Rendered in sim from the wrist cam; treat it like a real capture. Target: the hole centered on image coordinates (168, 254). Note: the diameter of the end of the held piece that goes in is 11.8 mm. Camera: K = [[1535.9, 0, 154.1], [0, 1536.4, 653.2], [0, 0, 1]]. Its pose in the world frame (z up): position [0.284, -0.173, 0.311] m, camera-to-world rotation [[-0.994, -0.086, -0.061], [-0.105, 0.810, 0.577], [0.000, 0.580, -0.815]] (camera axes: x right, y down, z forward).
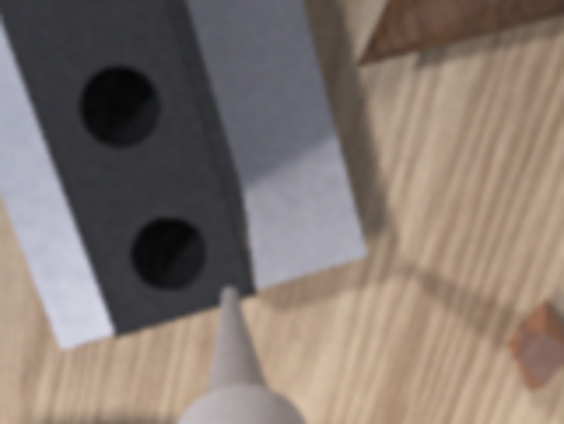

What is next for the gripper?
Move the held piece 1.0 cm left and 0.4 cm toward the camera. Then guide it straight in.

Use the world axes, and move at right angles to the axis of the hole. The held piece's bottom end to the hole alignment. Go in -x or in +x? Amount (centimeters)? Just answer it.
+x, 1.0 cm

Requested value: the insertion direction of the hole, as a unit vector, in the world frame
[0.00, 0.00, -1.00]

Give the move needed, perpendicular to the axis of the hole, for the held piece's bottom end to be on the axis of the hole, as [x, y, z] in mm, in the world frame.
[10.4, -2.5, 0.0]

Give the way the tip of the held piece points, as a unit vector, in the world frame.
[-0.01, -0.02, -1.00]
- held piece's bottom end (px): (230, 293)
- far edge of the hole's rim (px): (171, 291)
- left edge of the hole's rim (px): (130, 257)
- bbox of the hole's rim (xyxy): [130, 216, 207, 291]
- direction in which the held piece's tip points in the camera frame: [0.01, -0.59, 0.81]
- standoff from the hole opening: 0.8 cm
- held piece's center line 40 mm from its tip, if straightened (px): (241, 401)
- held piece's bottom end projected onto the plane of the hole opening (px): (228, 274)
